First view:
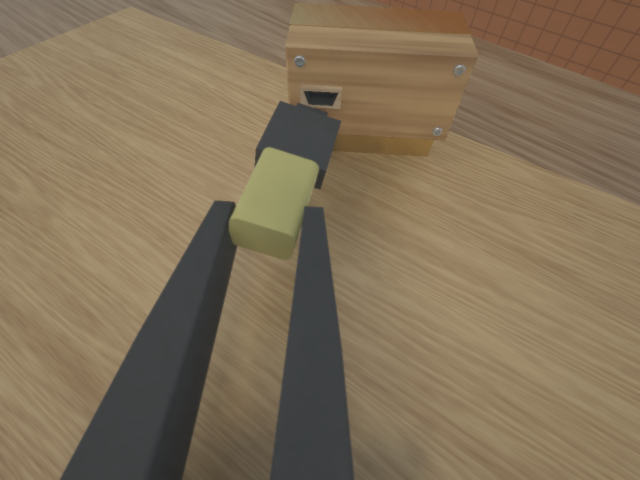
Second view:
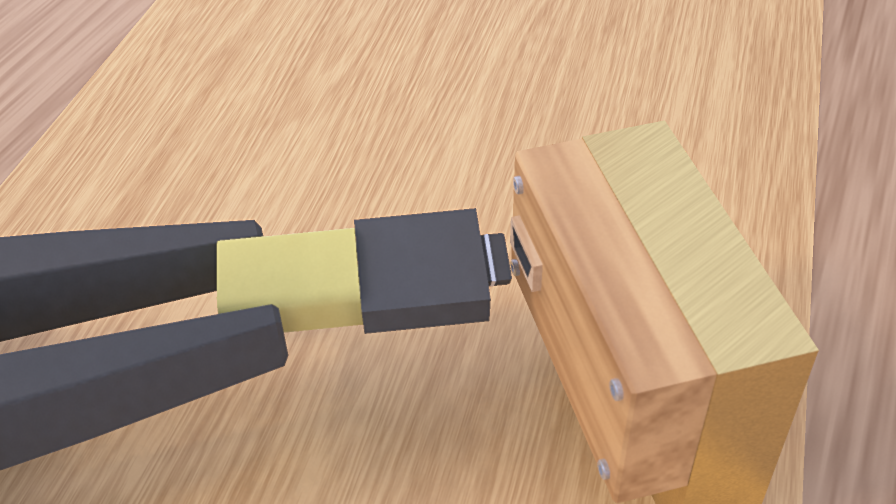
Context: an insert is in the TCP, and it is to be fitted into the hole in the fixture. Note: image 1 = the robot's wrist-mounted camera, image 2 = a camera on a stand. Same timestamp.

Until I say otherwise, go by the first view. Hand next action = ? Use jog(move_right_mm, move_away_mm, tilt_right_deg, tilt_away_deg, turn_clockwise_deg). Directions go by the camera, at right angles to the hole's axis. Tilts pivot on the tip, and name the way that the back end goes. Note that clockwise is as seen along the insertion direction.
jog(3.0, -5.7, 9, -1, -11)
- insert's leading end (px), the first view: (311, 112)
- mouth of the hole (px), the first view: (320, 98)
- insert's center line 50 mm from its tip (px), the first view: (278, 198)
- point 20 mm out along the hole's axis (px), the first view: (317, 128)
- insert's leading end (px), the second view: (507, 261)
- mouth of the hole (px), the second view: (521, 254)
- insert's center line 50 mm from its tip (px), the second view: (299, 282)
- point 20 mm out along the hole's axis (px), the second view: (439, 271)
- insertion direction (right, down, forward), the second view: [0.97, -0.20, 0.17]
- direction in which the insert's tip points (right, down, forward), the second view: [0.99, -0.10, 0.06]
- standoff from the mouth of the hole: 2 mm
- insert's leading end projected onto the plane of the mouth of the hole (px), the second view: (516, 259)
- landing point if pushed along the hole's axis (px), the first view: (312, 109)

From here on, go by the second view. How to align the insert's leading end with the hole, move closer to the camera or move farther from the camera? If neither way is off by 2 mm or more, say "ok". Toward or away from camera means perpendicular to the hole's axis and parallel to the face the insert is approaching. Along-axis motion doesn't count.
closer

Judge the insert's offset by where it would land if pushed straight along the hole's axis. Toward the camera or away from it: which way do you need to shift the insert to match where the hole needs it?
Toward

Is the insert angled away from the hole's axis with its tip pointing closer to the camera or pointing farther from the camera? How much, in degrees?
closer, 6°

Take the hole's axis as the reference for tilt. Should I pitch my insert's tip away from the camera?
Yes.

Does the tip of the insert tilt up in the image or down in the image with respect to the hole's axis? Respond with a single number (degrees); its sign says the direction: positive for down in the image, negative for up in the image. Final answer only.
6
